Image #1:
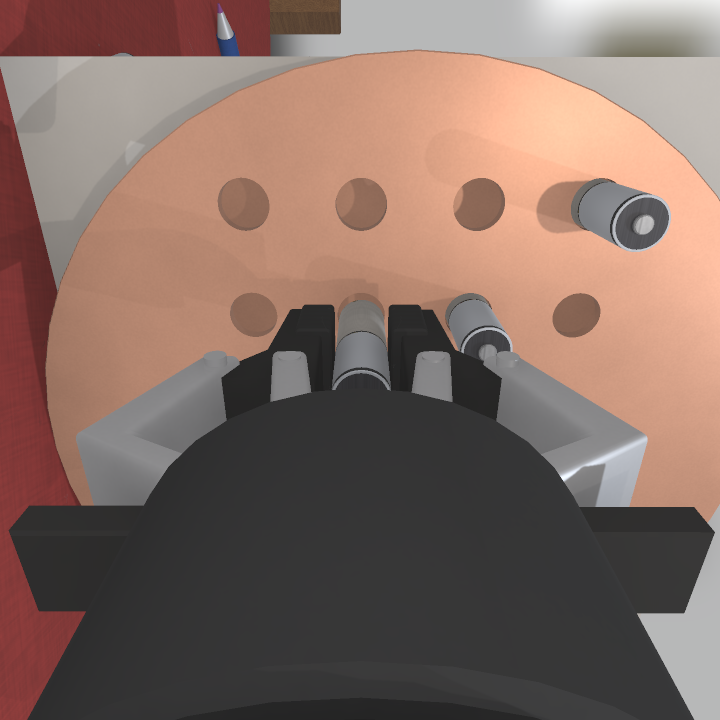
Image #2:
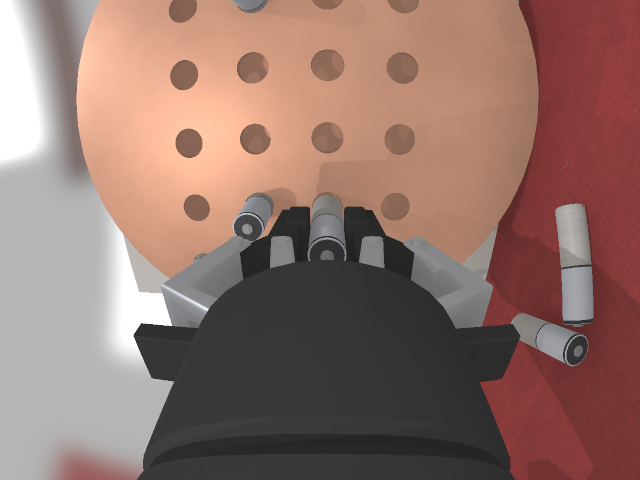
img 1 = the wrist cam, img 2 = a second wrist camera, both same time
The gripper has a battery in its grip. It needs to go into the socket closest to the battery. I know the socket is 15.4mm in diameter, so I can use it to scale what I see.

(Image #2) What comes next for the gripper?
It's lined up and straight, so push it straight in.
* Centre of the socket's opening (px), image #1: x=361, y=315
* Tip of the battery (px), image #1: x=361, y=320
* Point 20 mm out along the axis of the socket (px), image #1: x=361, y=339
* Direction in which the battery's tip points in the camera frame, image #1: [0.00, -0.43, 0.90]
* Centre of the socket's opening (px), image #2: x=327, y=206
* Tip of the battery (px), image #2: x=327, y=208
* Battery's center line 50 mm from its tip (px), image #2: x=327, y=255
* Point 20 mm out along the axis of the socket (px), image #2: x=327, y=221
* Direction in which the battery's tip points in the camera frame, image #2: [0.00, -0.43, 0.90]
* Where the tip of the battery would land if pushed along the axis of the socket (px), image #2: x=327, y=205
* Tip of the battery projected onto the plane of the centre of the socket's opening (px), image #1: x=361, y=316
